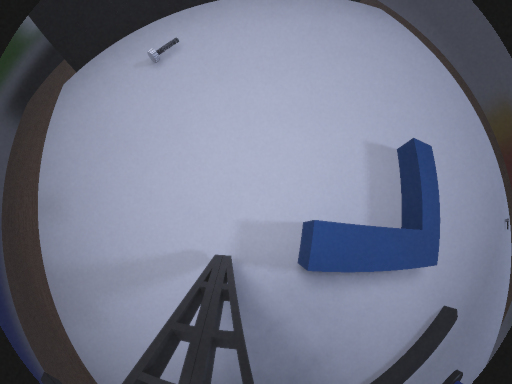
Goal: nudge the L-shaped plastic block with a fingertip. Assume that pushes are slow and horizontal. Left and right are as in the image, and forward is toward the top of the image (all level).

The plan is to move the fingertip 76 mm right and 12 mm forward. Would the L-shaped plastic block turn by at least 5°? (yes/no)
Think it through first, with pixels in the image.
The push goes from [223, 260] to [347, 236].
In the image, it goes mostly right.
The center of mass is at [400, 221].
The push's line passes through the center of mass.
Pushing right, through the center of mass, slides it with almost no turn.
Answer: no

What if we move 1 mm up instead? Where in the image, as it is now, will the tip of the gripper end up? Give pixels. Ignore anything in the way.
[223, 260]

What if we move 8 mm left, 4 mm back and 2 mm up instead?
[209, 266]
